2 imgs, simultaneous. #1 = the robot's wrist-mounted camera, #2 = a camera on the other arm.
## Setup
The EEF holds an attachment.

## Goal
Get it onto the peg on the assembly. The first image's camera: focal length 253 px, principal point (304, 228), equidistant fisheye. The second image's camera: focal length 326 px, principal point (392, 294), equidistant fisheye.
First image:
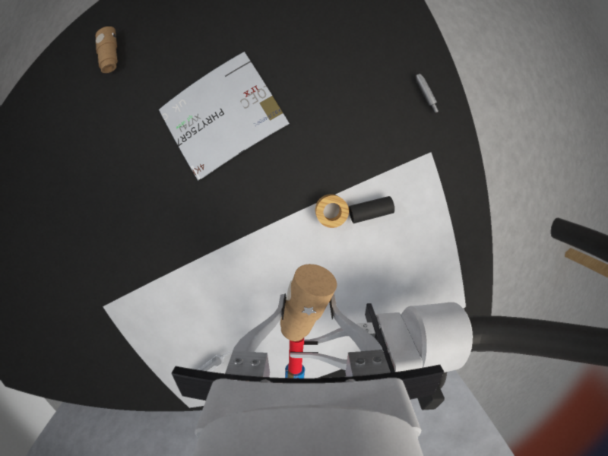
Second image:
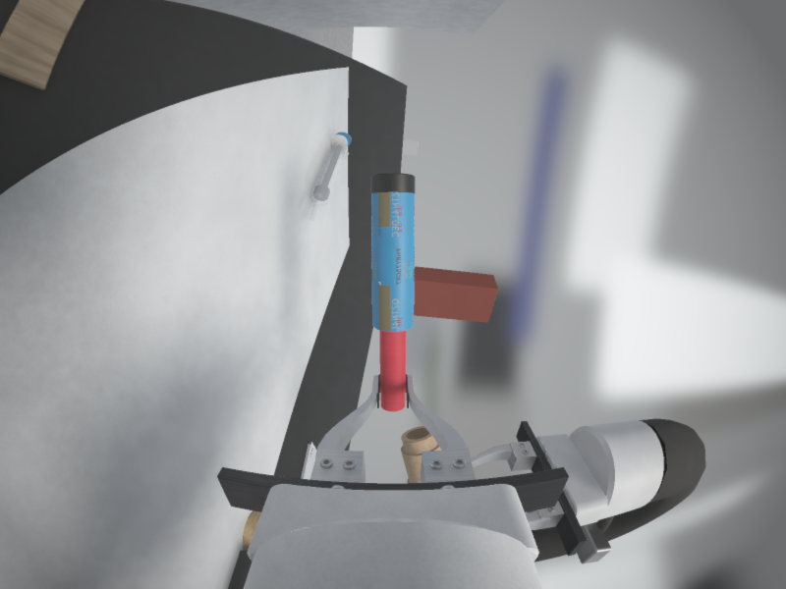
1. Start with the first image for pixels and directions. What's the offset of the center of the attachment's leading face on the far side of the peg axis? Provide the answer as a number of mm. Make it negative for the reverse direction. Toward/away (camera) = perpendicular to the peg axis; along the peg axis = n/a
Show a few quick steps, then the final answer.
The first image: leading end at (293, 330), peg at (296, 337)
The second image: leading end at (418, 433), peg at (393, 405)
Let g be the gap along the axis, d the offset away from the first image's camera, and s the offset to the right in the first image
s ≈ -3.4 mm
In the first image it looks 5.9 mm out along the axis: 0.72 g + 0.7 d + 0.01 s = 5.9
In the second image it looks 15.0 mm across the axis (right is positive): -1.0 d - 0.01 s = 15.0
Solving: g = 22.8 mm, d = -15.0 mm
Final answer: -15.0

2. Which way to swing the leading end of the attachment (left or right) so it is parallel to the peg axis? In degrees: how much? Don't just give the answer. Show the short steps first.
Leading end at (293, 330)
50 mm back along its center line: (310, 291)
If it were straight, that would be at (295, 278)
The difference has a component of 15.5 px right
At about 1.45 px/mm, that's 15.5 / 1.45 = 10.7 mm
Its back end leans asin(10.7 / 50) = 12° that way, so its leading end points left
Final answer: 12 deg right

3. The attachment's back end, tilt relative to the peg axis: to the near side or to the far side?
near side
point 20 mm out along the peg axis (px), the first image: (297, 321)
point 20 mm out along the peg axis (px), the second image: (393, 433)
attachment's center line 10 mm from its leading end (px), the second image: (421, 447)
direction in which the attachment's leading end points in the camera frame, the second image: [-0.24, -0.97, 0.00]
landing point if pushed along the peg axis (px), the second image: (419, 401)
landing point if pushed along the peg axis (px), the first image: (292, 349)

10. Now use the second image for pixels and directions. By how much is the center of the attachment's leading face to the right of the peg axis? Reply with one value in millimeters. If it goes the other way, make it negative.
+14.8

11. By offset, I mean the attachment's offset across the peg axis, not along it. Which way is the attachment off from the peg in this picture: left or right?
right

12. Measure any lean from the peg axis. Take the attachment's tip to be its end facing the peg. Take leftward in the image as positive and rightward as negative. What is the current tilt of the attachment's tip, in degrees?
14°

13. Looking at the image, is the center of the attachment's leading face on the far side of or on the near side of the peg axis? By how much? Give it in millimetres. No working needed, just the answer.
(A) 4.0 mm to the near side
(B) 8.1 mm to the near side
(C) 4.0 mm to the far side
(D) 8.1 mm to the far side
C

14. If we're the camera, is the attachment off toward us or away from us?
away from us
